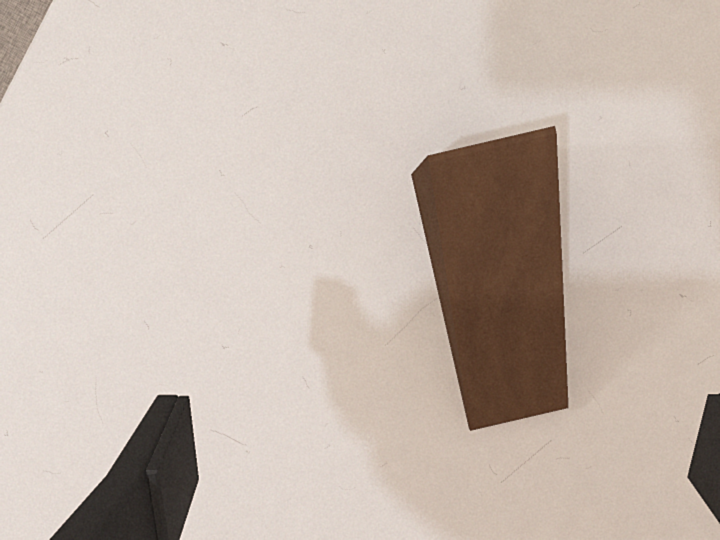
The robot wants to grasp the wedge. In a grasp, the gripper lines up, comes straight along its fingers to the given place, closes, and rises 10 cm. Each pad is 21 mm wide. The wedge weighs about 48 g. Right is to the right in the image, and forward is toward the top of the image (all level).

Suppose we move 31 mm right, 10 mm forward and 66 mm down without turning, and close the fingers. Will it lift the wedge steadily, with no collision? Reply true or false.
false
